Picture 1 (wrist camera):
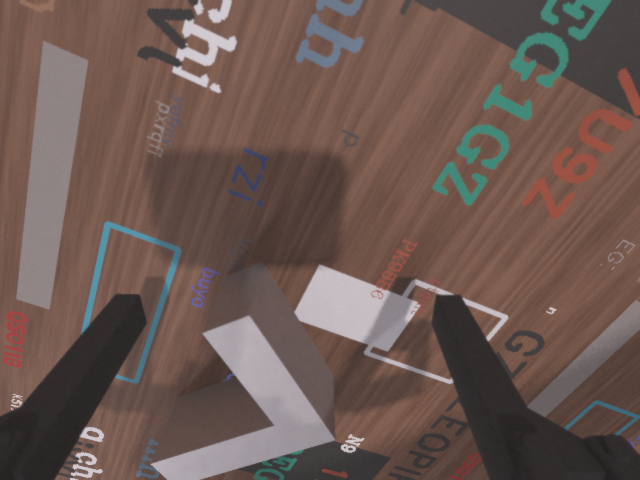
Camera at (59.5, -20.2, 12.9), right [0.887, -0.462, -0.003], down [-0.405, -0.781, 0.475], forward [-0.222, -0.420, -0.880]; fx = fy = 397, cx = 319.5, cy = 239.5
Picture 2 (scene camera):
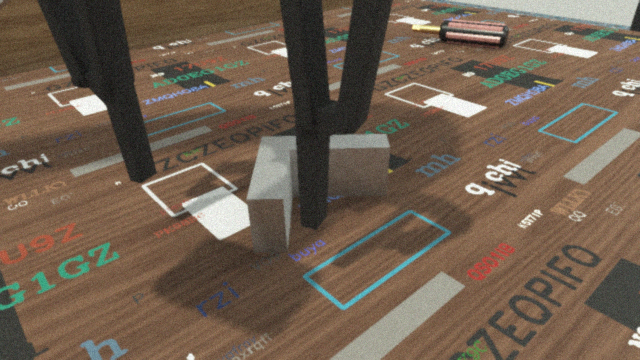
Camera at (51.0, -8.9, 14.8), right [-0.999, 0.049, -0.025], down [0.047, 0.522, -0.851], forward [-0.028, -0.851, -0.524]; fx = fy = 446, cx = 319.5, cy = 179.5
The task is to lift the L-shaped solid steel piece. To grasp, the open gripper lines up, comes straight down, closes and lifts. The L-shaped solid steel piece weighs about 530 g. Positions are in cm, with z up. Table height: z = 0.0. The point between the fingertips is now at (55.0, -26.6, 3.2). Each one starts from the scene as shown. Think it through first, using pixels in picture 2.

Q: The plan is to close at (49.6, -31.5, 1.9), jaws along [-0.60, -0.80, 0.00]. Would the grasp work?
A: Open fingertips: (283, 200) and (367, 135)
Their height above the table: 1.9 cm
Way in: a finger hits the L-shaped solid steel piece at (284, 187).
Answer: No

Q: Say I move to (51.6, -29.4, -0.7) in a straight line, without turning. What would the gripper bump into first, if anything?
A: Path of the gripper's tip: (221, 196) to (298, 223)
Height above the table: 3.2 cm to -0.7 cm
After 4.9 cm, a finger hits the table at (205, 204).
Answer: The table
